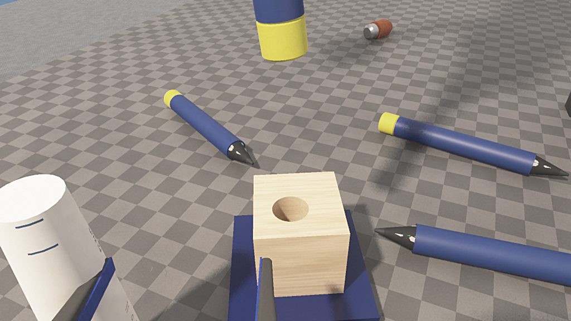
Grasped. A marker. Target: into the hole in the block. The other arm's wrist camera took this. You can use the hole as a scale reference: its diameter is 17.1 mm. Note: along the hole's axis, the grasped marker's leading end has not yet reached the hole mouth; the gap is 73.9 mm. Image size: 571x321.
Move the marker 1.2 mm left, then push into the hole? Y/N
No. That move goes the wrong way. Swing the marker's back end 7° right, pivoting on its bottom. Shift the marker 1.2 mm right. Then guide it straight in.
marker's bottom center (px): (285, 54)
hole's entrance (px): (290, 208)
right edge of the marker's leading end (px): (305, 51)
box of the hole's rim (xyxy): [272, 196, 308, 221]
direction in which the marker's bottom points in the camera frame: [0.13, 0.82, 0.56]
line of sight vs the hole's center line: 47°
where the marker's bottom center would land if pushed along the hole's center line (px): (287, 208)
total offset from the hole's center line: 1.2 mm
